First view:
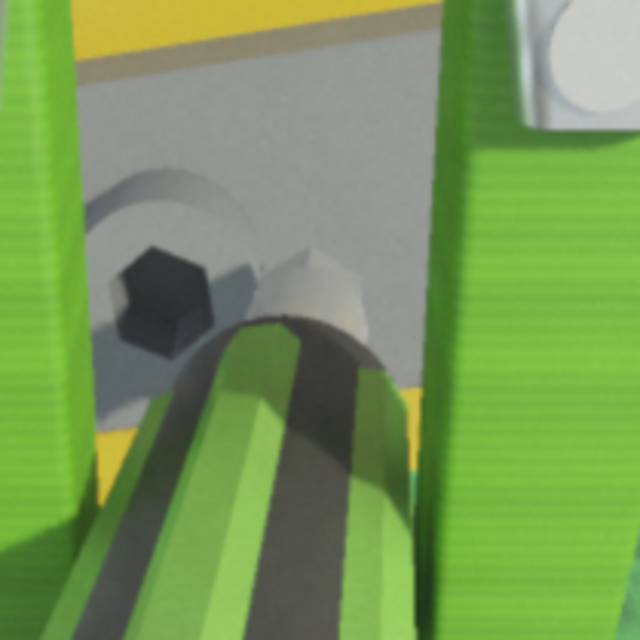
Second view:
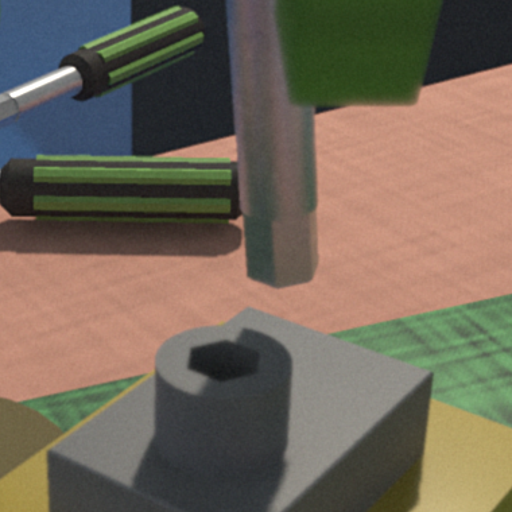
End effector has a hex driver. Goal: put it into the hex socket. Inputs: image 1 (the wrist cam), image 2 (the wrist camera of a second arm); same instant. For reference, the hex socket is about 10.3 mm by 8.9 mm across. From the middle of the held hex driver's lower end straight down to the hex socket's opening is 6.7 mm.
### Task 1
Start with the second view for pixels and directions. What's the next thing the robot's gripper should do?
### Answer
Tilt the hex driver's tail end 6° to the right, pivoting on its leading end. Turn it 8° anticlockwise, as seen from its tail end. Shift the hex driver 7.2 mm to the left and 11.4 mm toward the viewer. Then slide it straight in.
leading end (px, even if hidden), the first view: (310, 305)
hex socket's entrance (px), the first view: (162, 304)
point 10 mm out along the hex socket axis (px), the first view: (155, 338)
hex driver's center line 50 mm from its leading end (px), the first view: (279, 471)
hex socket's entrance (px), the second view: (223, 360)
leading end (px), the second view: (283, 273)
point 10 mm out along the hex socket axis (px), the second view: (225, 291)
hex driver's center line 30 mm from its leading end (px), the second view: (271, 54)
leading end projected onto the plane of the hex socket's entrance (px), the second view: (280, 317)
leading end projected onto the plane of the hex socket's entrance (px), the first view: (310, 283)
